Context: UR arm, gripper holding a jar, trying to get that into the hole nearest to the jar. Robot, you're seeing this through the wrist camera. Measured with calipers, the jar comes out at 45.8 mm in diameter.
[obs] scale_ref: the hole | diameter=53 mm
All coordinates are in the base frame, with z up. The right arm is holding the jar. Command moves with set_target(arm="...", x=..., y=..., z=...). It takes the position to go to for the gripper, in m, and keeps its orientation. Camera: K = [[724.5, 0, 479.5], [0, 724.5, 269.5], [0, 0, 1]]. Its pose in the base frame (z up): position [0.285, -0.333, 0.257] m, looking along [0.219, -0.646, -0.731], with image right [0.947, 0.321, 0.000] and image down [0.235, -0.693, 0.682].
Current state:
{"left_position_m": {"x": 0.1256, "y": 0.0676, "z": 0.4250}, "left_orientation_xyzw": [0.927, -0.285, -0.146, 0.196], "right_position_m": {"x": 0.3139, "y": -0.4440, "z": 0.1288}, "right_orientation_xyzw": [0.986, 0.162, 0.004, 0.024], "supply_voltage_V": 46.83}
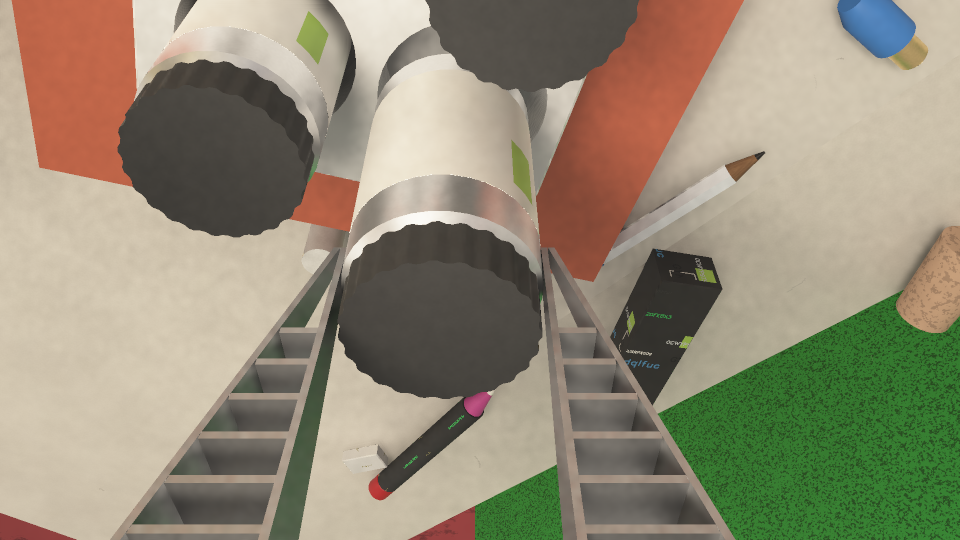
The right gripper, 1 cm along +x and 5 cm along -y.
set_target(arm="right", x=0.3239, y=-0.4940, z=0.1288)
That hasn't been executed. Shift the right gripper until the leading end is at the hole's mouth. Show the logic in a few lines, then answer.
Now at {"x": 0.3139, "y": -0.4440, "z": 0.1288}
Move by {"x": 0.0029, "y": 0.0009, "z": -0.0117}
x: 0.3139 + 0.0029 = 0.3168
y: -0.4440 + 0.0009 = -0.4431
z: 0.1288 - 0.0117 = 0.1171
Answer: set_target(arm="right", x=0.3168, y=-0.4431, z=0.1171)
